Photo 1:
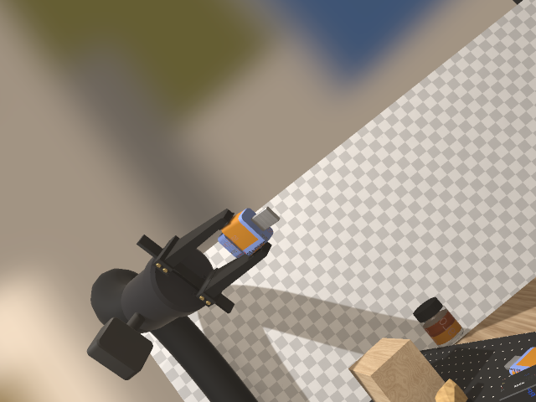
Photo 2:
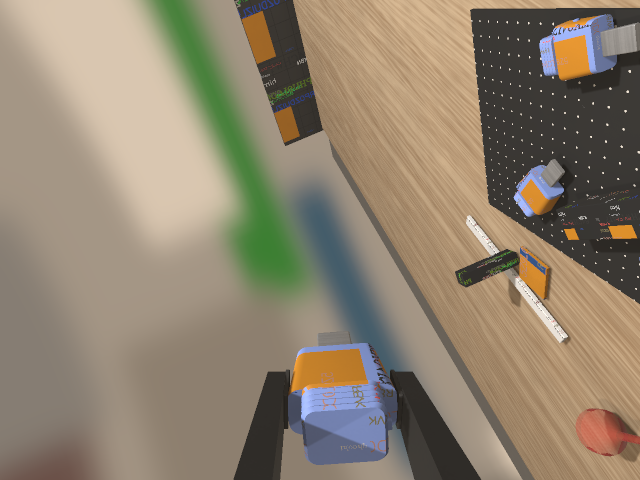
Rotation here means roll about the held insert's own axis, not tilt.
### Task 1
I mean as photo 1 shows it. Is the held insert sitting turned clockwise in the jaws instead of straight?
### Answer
Yes
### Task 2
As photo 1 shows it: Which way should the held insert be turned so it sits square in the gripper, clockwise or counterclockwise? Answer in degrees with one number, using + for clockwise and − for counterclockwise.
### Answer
-4.7
